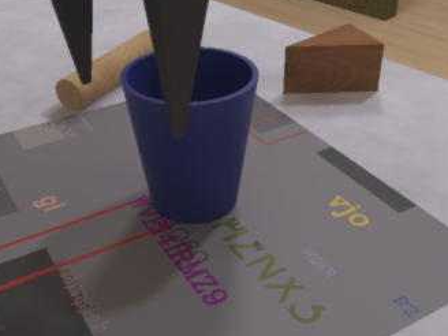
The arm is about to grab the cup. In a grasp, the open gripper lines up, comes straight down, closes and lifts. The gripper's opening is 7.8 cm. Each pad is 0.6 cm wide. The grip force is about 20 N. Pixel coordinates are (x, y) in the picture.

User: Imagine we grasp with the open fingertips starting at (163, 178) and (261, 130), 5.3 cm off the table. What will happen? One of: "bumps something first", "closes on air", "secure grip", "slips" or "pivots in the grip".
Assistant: bumps something first
